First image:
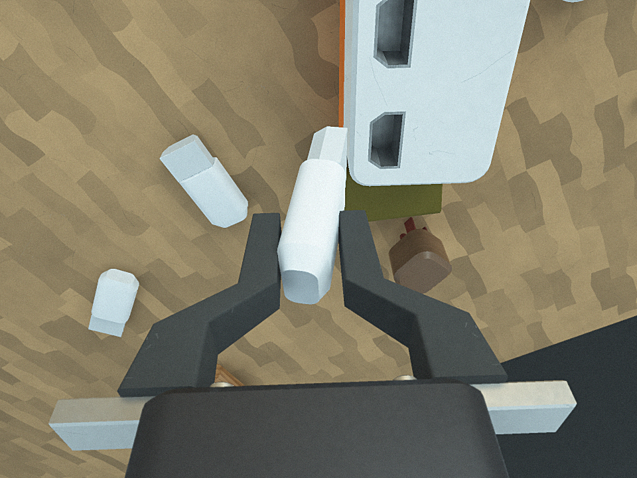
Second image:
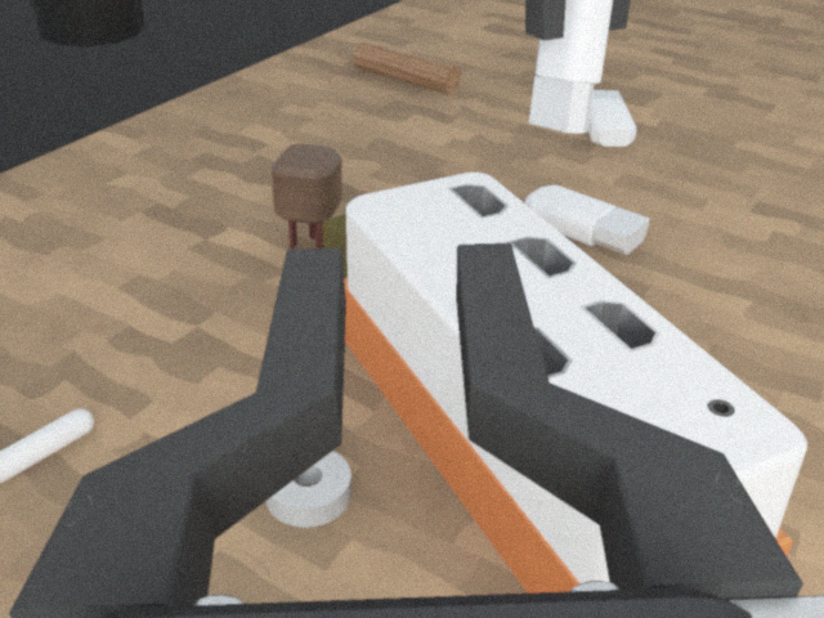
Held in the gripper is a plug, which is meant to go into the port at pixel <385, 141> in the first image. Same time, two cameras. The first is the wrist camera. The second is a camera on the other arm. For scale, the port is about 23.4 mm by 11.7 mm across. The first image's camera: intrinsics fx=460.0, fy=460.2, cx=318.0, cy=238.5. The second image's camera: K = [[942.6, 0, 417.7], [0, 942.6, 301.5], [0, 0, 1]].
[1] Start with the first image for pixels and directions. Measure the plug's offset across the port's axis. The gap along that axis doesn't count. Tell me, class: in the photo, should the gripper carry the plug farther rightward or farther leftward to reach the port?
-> It should carry it farther rightward.
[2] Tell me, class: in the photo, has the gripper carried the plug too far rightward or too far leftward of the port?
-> It has carried it too far leftward.
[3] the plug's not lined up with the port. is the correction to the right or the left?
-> to the right
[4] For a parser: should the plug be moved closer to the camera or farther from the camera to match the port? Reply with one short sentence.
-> It should be moved farther from the camera.
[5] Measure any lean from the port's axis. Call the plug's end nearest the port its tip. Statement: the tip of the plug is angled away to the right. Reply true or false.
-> true
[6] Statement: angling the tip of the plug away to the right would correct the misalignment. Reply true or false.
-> false
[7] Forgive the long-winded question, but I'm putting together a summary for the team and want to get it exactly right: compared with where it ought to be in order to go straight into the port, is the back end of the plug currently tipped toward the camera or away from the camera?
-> Away
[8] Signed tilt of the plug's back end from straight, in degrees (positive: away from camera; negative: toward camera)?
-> +11°
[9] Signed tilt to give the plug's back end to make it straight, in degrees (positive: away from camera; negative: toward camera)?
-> -11°
